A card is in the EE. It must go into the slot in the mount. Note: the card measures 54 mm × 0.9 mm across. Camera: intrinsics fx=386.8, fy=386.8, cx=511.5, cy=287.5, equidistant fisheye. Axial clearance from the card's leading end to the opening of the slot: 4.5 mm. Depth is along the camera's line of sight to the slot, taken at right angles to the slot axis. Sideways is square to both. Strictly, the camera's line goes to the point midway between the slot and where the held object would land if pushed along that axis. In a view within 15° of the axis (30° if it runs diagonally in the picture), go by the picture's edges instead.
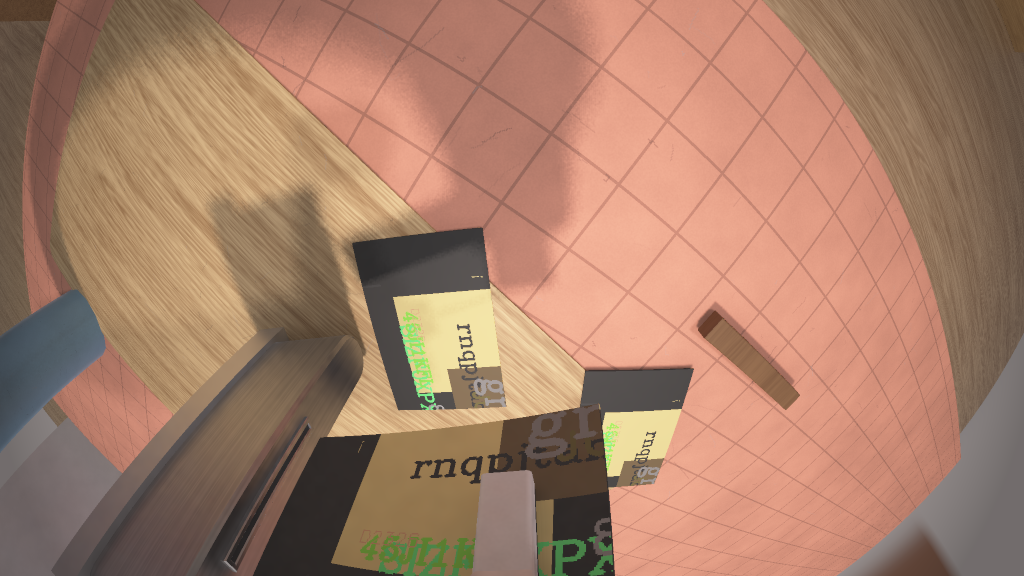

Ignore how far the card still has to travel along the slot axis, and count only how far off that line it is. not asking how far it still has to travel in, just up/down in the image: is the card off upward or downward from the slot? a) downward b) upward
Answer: a
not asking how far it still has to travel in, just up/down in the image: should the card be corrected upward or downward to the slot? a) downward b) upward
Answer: b
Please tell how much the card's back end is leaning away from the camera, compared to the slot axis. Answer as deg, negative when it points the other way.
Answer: -11
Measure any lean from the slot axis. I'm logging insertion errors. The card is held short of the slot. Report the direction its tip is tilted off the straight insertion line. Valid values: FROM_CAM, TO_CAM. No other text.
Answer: FROM_CAM
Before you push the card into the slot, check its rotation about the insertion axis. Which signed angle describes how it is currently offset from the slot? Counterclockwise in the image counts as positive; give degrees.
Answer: +6°
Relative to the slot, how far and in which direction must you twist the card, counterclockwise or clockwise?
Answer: Twist it 6° clockwise.
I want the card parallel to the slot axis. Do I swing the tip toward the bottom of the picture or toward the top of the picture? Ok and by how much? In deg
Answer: 1° up
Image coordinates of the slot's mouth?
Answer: (274, 486)
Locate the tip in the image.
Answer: (285, 507)
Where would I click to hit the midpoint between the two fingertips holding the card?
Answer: (511, 492)
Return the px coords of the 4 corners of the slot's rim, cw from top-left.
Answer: (307, 425), (310, 429), (236, 562), (232, 558)
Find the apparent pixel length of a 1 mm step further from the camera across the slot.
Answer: 2.2
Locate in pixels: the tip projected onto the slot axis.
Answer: (285, 488)
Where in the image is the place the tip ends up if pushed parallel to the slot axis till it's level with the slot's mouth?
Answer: (274, 505)
